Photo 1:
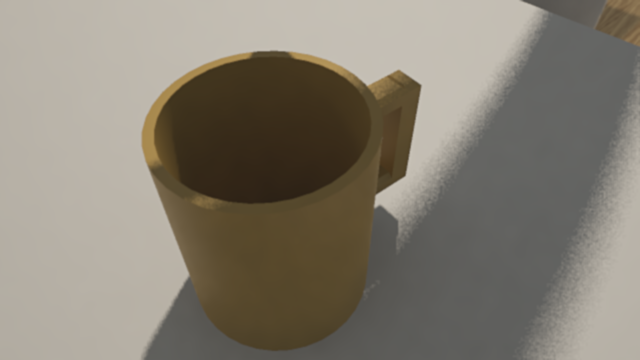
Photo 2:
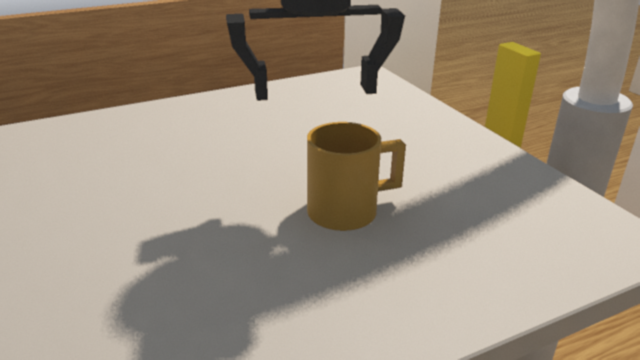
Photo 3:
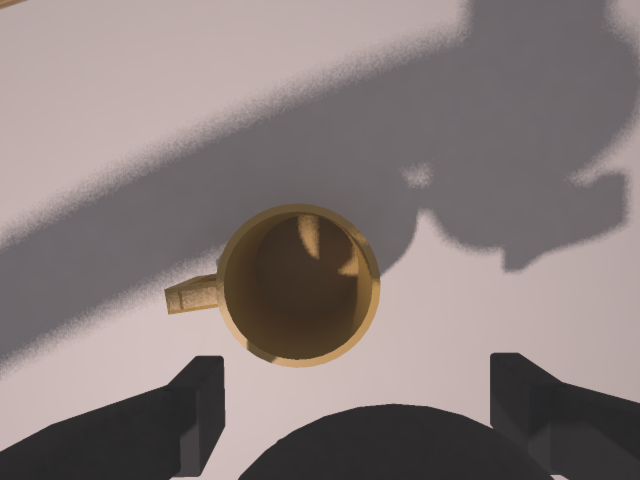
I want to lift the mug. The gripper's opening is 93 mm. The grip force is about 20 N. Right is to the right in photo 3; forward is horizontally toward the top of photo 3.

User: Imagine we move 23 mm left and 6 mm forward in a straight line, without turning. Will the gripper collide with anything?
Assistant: No
